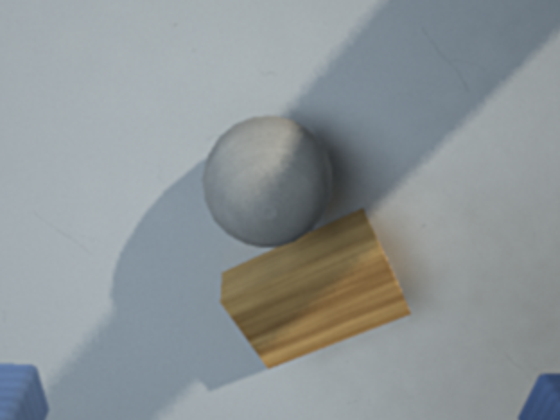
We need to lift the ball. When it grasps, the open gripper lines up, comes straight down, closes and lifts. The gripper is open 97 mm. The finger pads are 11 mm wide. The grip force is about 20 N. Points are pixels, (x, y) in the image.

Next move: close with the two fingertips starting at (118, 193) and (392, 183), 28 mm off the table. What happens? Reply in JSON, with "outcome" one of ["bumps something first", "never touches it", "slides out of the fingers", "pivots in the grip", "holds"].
{"outcome": "holds"}
